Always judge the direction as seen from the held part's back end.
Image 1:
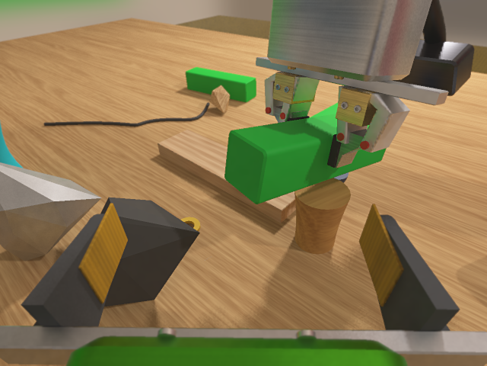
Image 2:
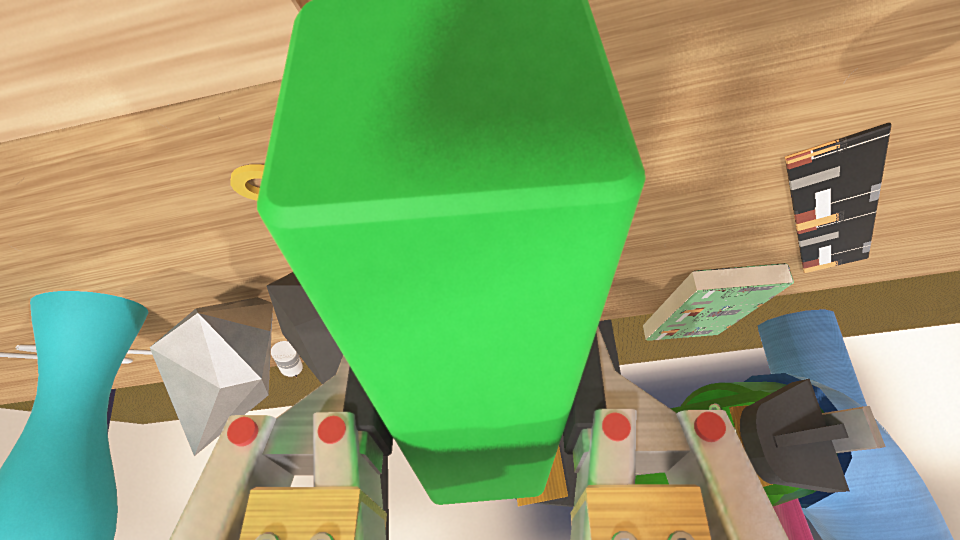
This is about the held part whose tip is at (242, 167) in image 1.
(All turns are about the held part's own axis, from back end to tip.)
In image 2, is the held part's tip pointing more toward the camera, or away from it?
away
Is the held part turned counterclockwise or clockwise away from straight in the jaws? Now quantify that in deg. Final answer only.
counterclockwise, 4°
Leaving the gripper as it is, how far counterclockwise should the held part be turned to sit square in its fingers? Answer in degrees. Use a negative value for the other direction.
-4
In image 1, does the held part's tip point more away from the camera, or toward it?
toward
